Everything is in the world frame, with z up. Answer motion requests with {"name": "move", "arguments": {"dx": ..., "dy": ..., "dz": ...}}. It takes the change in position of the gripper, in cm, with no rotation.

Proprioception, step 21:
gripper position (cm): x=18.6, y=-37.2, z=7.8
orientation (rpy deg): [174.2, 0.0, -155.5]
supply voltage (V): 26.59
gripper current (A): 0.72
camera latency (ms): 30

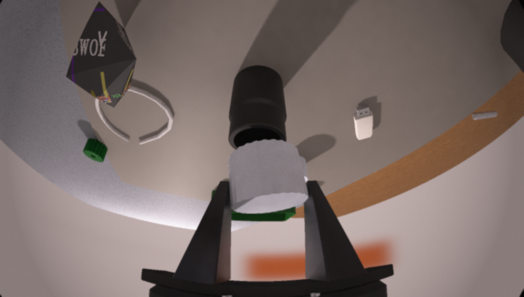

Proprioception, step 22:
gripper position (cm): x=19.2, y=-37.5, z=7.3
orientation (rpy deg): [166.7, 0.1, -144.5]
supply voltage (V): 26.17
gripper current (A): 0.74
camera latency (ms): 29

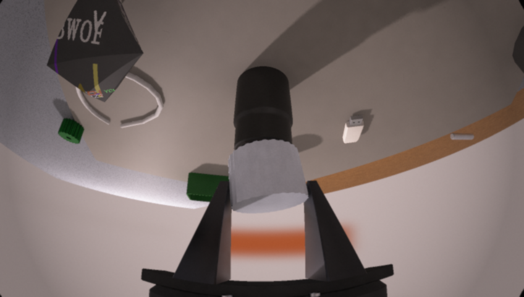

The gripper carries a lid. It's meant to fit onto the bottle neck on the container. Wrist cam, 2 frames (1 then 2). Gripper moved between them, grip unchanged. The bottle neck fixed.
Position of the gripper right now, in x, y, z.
x=19.2, y=-37.5, z=7.3
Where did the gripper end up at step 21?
x=18.6, y=-37.2, z=7.8
